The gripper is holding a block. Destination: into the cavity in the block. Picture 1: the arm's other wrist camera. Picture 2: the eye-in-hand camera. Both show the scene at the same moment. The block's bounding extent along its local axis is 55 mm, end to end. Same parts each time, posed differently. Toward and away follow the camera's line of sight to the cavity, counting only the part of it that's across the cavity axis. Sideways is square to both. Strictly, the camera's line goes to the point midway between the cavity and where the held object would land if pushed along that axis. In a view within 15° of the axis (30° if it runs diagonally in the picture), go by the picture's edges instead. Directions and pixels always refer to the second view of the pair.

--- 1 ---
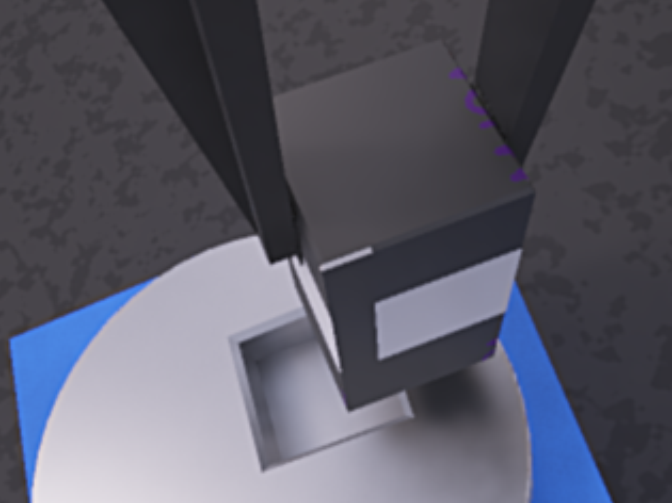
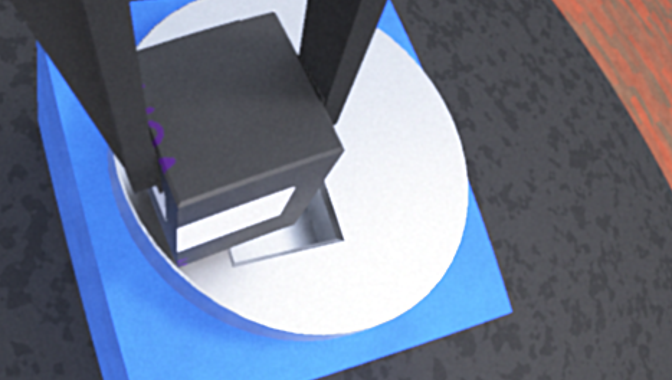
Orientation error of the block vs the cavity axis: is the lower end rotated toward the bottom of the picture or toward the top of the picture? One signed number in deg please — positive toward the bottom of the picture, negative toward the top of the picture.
-3
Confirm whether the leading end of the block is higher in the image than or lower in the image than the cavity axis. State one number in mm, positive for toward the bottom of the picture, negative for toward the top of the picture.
5.5
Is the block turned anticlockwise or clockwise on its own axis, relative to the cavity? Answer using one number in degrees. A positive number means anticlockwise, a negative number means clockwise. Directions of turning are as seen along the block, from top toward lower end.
5

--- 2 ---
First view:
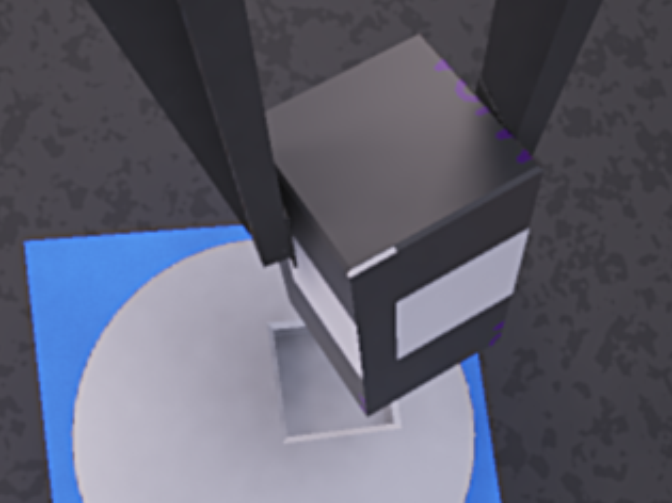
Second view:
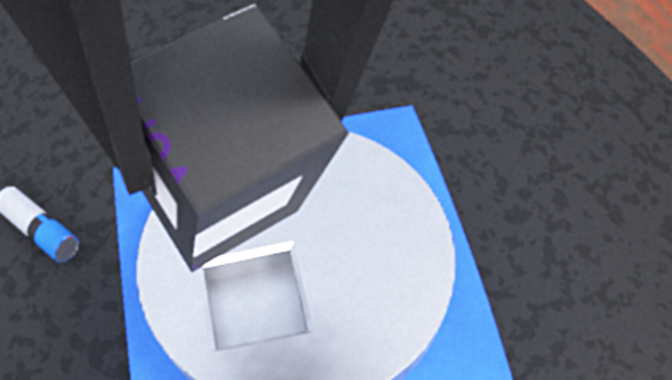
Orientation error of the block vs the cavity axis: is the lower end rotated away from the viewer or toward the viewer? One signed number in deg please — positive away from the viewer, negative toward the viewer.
19
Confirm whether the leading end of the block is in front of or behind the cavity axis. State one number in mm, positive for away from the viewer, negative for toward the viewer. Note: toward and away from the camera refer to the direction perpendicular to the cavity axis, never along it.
-0.4
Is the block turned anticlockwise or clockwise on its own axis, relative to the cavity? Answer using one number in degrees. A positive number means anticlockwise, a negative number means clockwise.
22

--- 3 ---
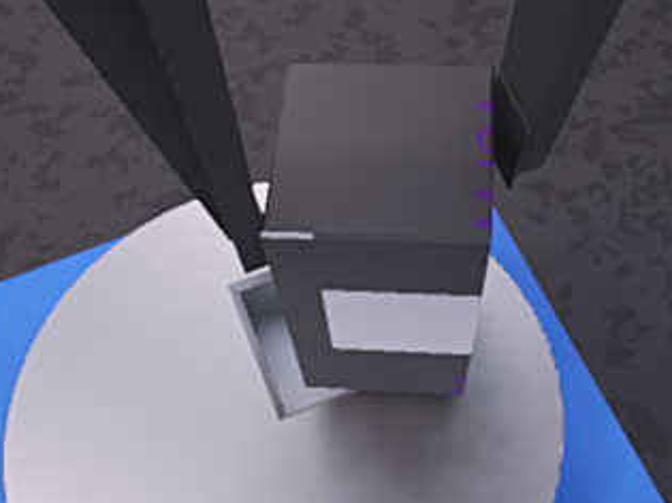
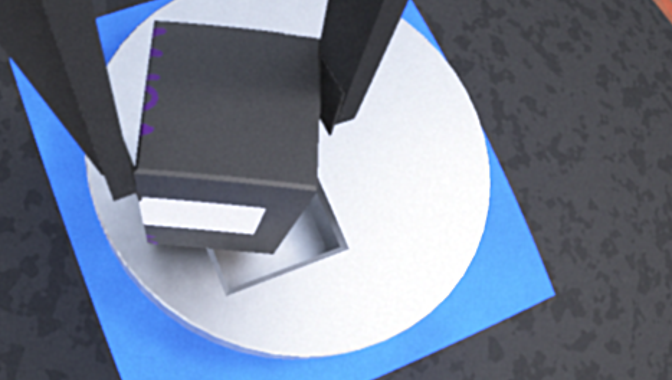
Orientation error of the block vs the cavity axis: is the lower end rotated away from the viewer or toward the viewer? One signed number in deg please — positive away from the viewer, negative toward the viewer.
1
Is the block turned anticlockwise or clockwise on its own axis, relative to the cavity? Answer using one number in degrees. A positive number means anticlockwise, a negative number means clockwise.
-26

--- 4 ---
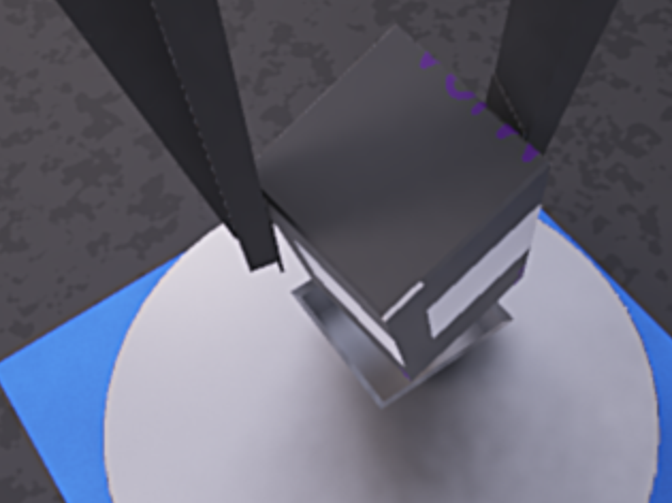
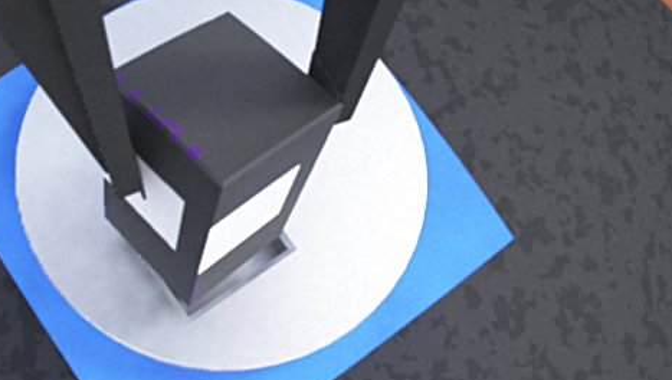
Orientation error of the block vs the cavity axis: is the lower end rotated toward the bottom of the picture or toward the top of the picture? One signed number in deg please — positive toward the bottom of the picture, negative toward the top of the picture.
15
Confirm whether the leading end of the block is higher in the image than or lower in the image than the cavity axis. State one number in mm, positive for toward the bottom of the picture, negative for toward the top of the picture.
1.1
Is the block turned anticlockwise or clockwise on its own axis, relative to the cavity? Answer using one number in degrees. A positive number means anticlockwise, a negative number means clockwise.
6
